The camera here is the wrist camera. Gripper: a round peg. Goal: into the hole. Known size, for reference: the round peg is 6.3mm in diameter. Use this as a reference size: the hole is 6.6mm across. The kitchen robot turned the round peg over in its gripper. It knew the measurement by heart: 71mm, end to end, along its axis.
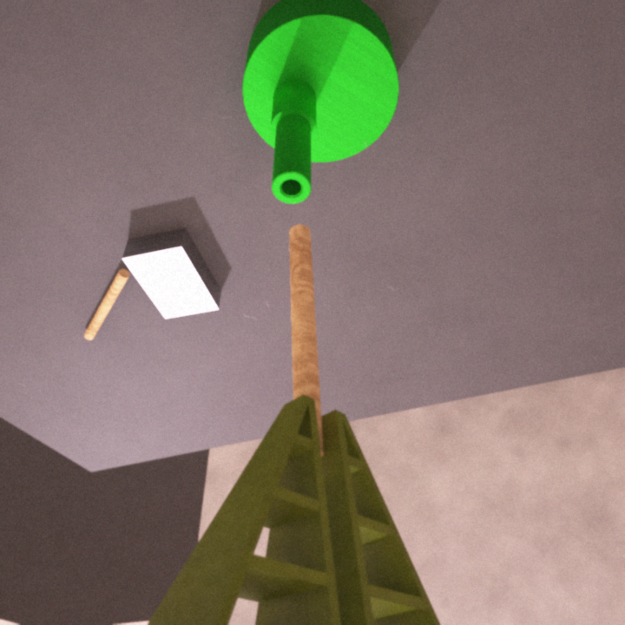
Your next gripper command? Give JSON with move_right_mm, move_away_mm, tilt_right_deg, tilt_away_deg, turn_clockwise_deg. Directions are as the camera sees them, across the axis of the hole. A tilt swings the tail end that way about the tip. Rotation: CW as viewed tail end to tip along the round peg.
{"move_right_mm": -3.0, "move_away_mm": 2.9, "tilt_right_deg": -2, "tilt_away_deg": -1, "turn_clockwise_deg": 0}
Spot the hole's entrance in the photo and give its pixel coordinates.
(291,188)
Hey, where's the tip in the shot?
(299,232)
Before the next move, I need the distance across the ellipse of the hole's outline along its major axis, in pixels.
20 px
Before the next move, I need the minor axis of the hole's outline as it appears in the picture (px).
16 px
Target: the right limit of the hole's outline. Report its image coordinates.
(301,189)
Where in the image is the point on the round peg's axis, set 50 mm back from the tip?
(305,374)
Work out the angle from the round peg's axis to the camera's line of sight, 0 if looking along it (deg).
43 deg
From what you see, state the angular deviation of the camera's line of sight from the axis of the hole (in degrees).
38 deg
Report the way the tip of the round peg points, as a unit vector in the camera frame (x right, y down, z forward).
[-0.04, -0.78, 0.63]
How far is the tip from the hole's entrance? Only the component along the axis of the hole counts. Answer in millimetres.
24.4 mm
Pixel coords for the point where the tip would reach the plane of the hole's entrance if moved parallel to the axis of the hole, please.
(300,182)
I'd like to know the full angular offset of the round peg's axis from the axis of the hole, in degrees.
3 deg
